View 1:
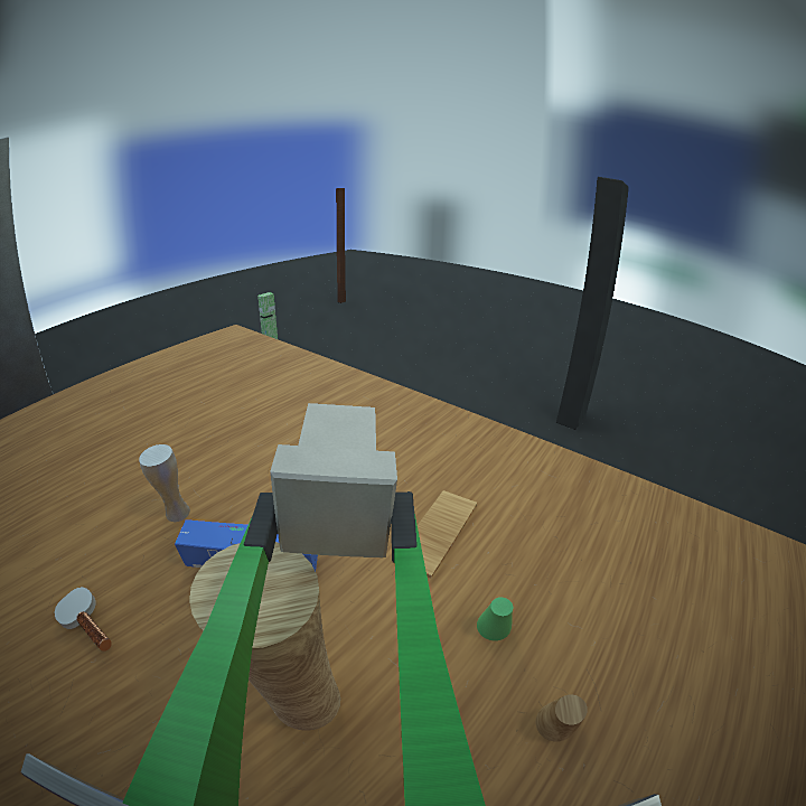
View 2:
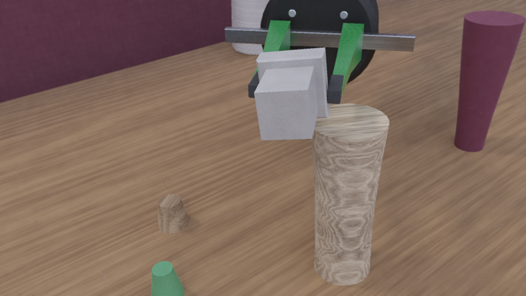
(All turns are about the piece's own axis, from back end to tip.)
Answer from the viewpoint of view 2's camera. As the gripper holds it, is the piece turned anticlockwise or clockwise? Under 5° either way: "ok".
Anticlockwise
